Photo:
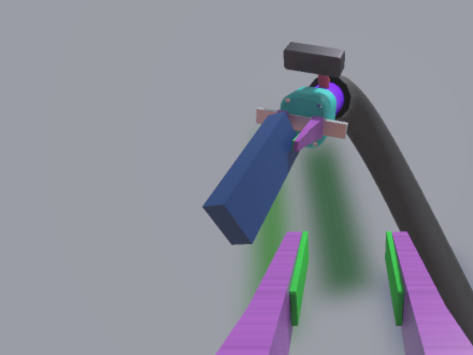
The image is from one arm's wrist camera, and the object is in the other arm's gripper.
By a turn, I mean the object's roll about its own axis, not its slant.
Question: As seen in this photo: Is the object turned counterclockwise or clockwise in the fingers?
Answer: counterclockwise

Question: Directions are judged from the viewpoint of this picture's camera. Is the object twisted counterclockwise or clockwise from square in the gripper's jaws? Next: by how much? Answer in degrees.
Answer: counterclockwise, 23°

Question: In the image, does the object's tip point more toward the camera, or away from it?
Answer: toward
